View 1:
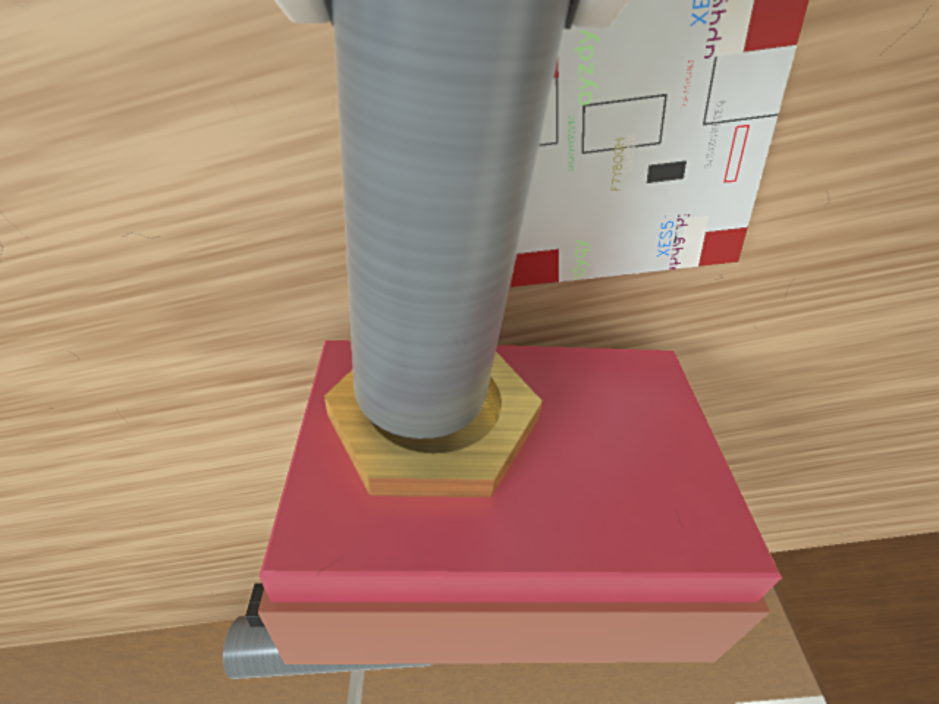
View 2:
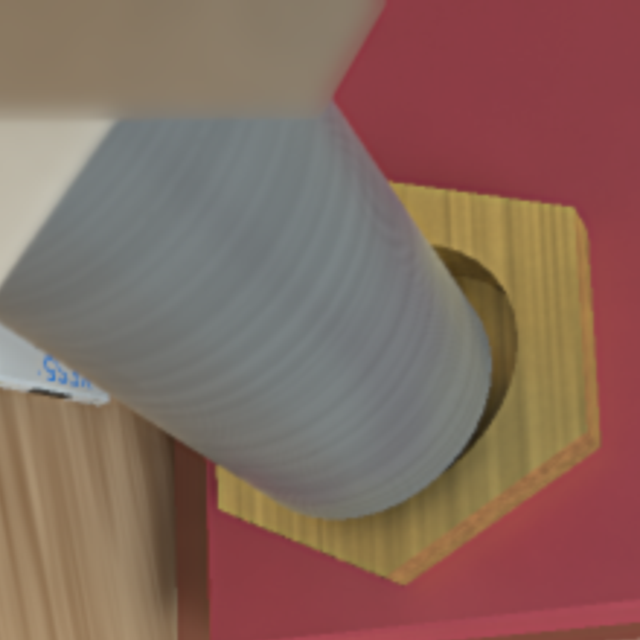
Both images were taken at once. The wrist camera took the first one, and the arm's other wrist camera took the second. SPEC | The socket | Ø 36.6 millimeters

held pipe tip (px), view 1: (421, 384)
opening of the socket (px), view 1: (434, 398)
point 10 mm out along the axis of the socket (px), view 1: (435, 372)
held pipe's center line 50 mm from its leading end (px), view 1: (434, 218)
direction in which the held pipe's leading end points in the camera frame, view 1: [-0.12, 0.72, 0.69]
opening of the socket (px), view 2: (377, 374)
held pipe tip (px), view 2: (354, 396)
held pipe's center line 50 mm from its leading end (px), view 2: (179, 228)
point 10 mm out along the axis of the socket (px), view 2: (349, 351)
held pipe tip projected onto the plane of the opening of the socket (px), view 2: (363, 402)
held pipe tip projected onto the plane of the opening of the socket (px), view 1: (421, 392)
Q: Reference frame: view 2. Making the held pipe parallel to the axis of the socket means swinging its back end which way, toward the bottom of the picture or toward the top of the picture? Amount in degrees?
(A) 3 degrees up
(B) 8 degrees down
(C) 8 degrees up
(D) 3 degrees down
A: D
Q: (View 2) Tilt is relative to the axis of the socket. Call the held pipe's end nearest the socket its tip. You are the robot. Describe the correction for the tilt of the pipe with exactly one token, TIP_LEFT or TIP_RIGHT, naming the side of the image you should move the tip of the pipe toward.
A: TIP_RIGHT
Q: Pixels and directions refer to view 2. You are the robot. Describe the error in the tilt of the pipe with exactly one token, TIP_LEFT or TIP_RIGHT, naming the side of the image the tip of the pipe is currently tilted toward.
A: TIP_LEFT
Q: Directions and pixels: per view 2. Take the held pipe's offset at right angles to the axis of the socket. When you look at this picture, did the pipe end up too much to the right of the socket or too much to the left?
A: left
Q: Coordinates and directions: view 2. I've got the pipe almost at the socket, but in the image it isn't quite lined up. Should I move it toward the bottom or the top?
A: top
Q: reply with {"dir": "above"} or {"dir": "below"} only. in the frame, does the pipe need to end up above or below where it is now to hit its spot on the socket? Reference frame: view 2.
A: {"dir": "above"}
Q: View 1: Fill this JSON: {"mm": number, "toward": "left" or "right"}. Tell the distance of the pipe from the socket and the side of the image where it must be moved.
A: {"mm": 3.6, "toward": "right"}
